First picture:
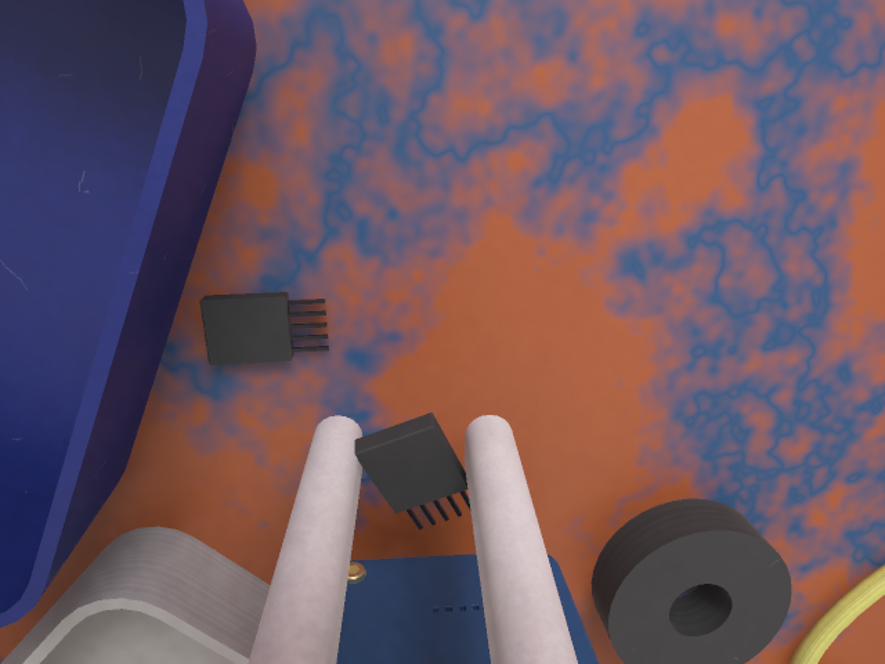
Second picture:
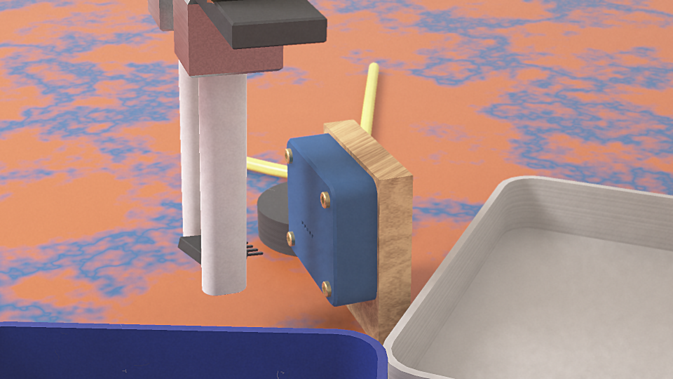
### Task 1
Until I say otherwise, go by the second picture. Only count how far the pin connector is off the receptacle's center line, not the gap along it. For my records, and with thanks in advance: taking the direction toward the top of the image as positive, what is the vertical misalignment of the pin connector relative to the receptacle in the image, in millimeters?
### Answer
-2.4 mm

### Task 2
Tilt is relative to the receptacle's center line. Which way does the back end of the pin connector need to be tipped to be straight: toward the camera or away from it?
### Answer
The back end needs to be tipped away from the camera.

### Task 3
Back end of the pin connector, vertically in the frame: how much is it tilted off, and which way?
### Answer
3°, up

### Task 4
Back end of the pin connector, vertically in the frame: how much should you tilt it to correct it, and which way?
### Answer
3°, down

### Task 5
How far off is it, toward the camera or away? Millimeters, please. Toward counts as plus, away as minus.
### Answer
+2.3 mm

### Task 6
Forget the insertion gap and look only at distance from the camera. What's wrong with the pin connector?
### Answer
Too close to the camera.

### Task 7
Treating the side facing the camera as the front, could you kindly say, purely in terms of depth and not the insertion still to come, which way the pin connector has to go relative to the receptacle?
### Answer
Toward the back

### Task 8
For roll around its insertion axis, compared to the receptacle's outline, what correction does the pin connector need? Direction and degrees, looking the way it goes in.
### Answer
Counterclockwise 4°
